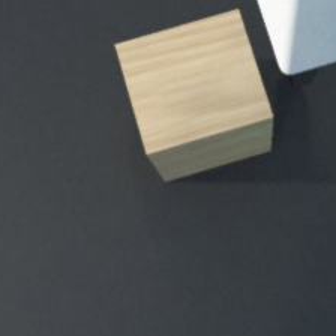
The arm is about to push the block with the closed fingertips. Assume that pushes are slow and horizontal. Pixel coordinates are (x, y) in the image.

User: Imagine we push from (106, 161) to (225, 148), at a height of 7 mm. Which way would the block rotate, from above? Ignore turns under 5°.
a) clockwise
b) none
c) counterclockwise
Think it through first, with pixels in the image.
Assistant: In the image, it goes mostly right.
The center of mass is at (199, 101). Projected to the push's height, it's at (202, 114).
The push's line passes below the center of mass.
Pushing right, below the center of mass, turns it counterclockwise.
Answer: c
